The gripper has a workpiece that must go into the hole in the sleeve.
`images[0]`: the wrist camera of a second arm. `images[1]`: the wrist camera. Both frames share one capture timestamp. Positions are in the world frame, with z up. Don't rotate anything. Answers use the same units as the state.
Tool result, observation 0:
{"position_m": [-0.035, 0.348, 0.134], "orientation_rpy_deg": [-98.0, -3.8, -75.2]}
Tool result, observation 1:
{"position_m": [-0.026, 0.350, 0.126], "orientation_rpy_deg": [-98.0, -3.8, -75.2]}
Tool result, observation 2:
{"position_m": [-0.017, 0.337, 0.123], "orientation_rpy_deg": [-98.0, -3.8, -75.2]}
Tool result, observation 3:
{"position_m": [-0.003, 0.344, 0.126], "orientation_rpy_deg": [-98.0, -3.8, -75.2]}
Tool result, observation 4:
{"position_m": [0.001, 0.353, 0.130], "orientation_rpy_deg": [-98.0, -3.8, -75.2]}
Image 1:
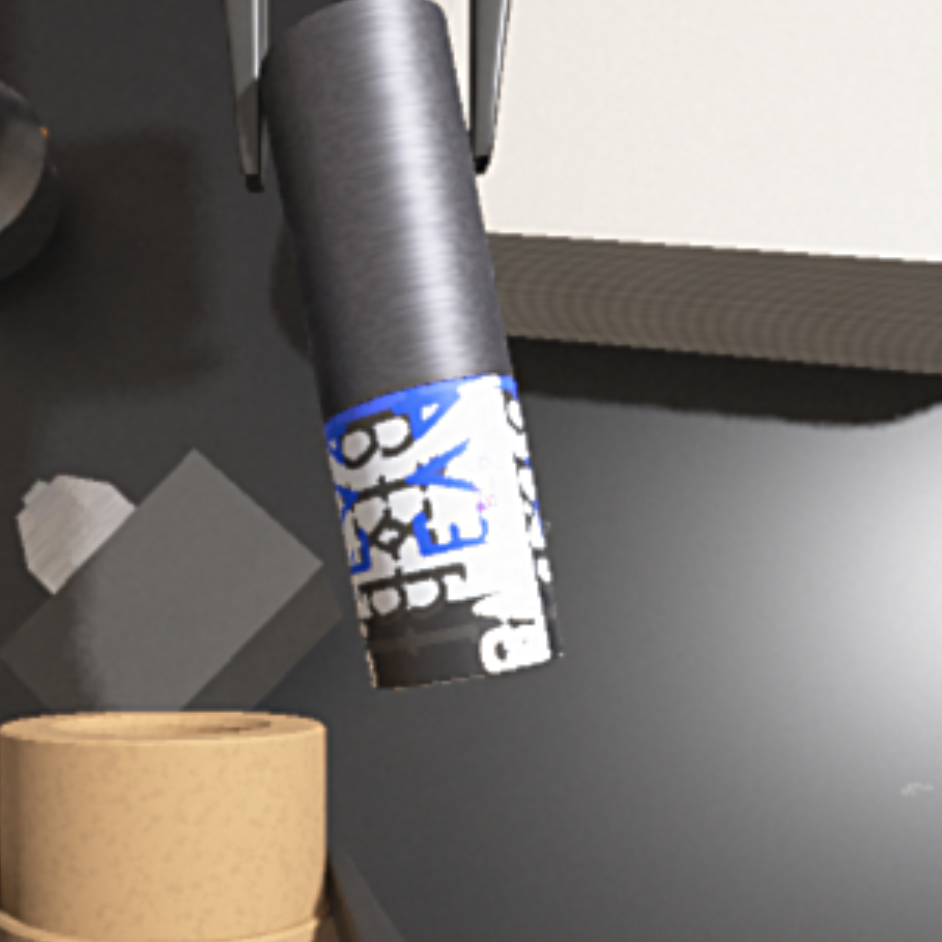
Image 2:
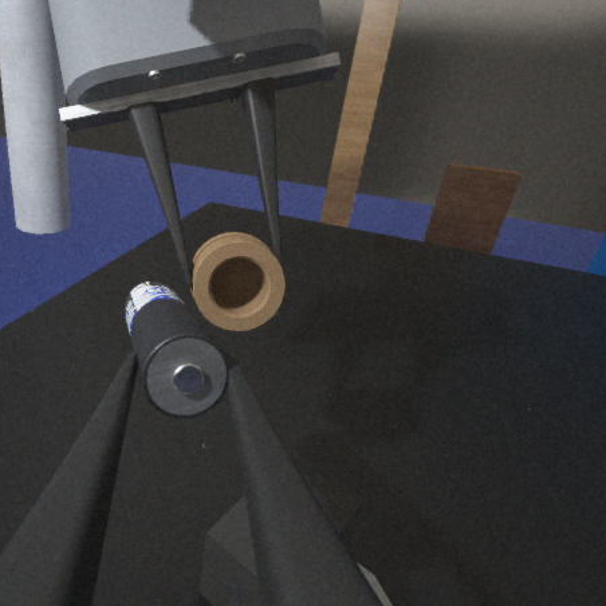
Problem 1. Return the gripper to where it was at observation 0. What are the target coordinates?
[-0.035, 0.348, 0.134]

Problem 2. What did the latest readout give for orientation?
[-98.0, -3.8, -75.2]
